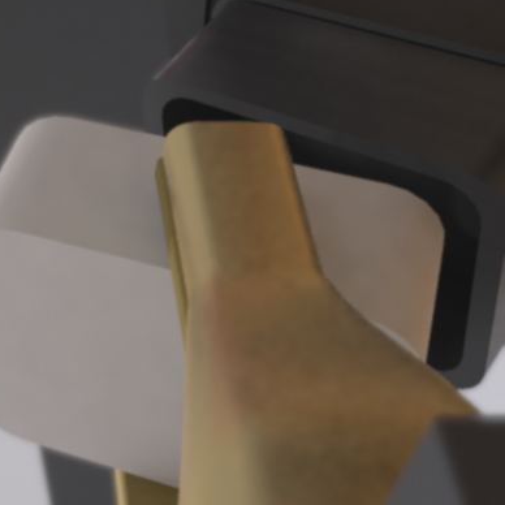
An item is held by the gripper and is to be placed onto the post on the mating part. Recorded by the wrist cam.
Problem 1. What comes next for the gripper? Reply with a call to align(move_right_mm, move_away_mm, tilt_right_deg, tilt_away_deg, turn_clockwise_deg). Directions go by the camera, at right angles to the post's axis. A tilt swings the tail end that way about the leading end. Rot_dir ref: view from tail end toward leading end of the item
align(5.9, -3.5, -16, 9, -8)
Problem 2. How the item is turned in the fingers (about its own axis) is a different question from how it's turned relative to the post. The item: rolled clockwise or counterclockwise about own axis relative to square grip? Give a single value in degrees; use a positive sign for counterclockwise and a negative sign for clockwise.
4.3
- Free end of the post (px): (307, 234)
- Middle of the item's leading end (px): (207, 266)
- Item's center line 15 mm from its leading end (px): (171, 376)
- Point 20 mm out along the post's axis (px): (205, 363)
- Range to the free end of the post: 12.5 cm
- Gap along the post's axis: 8.5 mm
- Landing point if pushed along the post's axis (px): (249, 216)
